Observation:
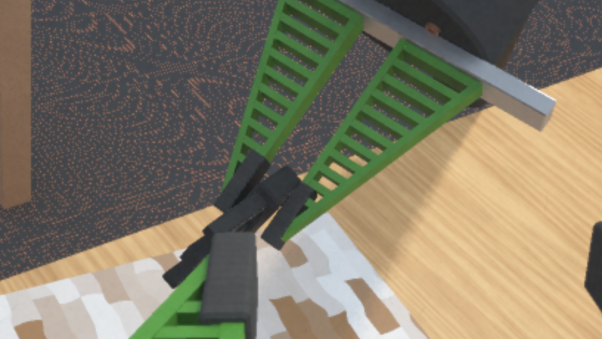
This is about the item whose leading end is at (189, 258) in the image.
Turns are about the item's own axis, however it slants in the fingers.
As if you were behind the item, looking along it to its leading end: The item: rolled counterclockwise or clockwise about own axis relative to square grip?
Counterclockwise
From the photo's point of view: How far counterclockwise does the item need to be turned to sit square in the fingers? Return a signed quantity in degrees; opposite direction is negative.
+18
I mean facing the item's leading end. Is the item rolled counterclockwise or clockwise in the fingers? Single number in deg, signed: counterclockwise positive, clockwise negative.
-18
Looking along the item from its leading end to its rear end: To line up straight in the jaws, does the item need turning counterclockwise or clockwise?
Counterclockwise
